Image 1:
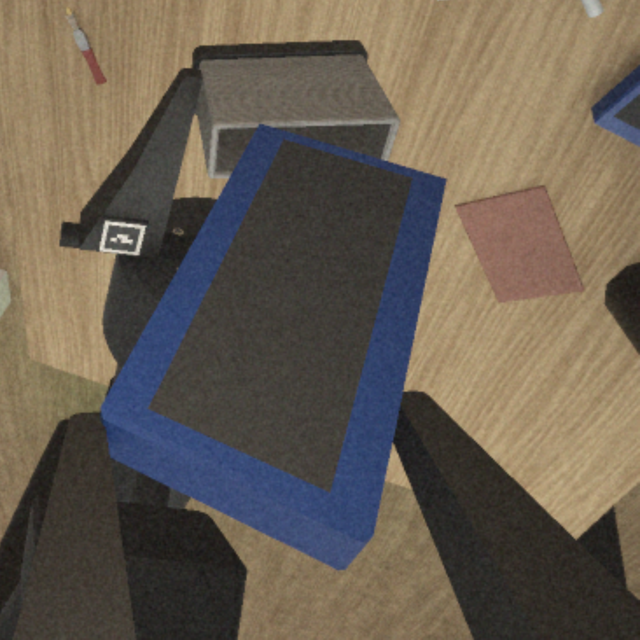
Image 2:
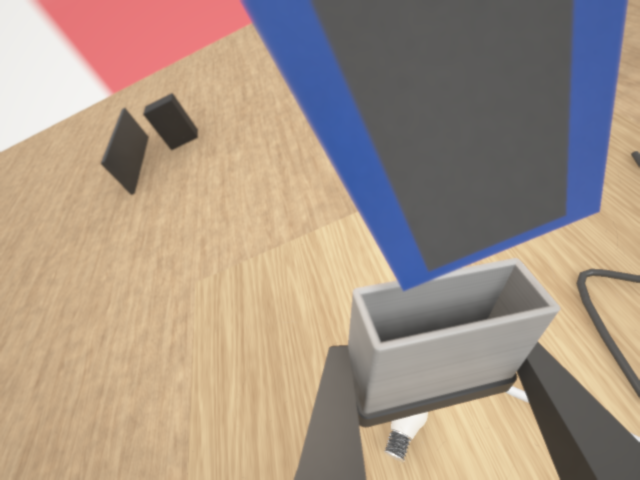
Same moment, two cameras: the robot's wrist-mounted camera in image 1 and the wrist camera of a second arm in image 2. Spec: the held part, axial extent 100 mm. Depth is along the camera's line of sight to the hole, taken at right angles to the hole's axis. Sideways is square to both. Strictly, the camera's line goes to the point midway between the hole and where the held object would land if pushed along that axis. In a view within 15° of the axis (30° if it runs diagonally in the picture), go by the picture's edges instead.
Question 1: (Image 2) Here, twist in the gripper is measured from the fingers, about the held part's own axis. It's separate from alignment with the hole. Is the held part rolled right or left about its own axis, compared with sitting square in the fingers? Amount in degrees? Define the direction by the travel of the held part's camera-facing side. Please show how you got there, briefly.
Across its leading end, its midline runs from (399, 269) to (573, 196)
Square in the fingers, that would run from (399, 268) to (574, 197)
So it's rolled about 0°
So: 0 degrees
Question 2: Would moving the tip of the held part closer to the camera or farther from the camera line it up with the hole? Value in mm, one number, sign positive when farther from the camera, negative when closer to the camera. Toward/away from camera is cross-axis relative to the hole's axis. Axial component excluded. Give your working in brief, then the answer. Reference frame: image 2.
Image 2: leading end at (482, 234), hole at (454, 298)
Image 1: leading end at (341, 169), hole at (300, 150)
Let g be the gap along the axis, d the offset away from image 2's camera, and s the offset to the right in image 2
s ≈ 0.7 mm
In image 2 it looks 17.8 mm out along the axis: 0.67 g + 0.74 d = 17.8
In image 1 it looks 8.6 mm out along the axis: 0.63 g - 0.3 d + 0.72 s = 8.6
Solving: g = 17.0 mm, d = 8.7 mm
So: -8.7
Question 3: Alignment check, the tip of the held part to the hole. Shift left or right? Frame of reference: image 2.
left
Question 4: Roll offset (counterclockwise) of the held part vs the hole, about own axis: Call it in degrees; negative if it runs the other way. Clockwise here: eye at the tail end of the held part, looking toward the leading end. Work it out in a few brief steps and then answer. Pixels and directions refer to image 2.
Across its leading end, its midline runs from (399, 269) to (573, 196)
Matched to the hole, that would run from (402, 274) to (568, 192)
So it's rolled about 5° clockwise
So: -5
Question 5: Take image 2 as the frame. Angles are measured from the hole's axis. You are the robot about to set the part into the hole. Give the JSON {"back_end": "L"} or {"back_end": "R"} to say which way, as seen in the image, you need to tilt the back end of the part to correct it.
{"back_end": "R"}
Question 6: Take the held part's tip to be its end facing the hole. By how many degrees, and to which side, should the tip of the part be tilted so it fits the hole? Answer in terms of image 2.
18° to the left
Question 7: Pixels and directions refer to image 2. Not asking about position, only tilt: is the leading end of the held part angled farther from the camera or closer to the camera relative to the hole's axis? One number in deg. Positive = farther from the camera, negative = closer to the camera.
19
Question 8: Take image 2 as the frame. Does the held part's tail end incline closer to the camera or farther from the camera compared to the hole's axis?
closer
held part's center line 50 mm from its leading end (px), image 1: (293, 297)
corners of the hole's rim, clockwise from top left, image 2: (361, 292), (516, 262), (551, 304), (380, 341)
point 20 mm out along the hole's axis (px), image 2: (475, 245)
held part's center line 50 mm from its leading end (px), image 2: (443, 57)
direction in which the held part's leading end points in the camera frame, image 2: [0.42, 0.58, 0.70]
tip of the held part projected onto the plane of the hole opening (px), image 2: (465, 278)
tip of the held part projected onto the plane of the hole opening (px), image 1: (326, 133)
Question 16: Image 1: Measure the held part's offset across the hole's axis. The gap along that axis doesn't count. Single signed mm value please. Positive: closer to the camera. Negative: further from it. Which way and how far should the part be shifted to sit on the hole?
-2.4
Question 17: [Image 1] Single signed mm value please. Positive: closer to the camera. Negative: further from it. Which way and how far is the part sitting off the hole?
2.4
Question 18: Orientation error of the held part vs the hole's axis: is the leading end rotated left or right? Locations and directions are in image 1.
right
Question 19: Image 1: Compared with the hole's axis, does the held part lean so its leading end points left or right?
right
